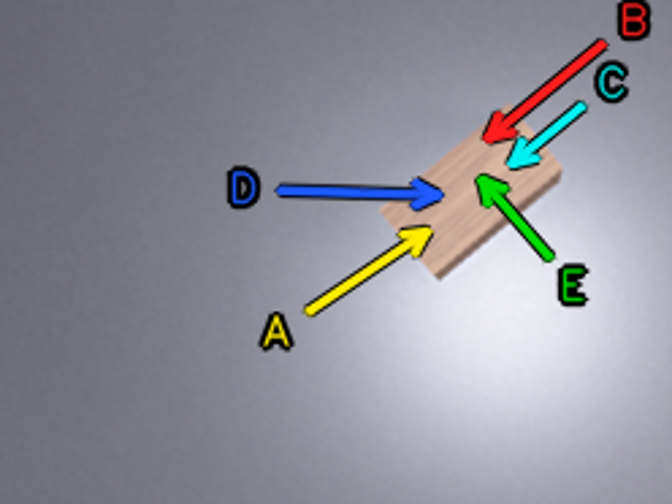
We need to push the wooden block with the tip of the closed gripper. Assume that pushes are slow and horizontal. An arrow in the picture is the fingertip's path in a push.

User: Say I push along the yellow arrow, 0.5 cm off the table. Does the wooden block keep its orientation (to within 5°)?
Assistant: Yes
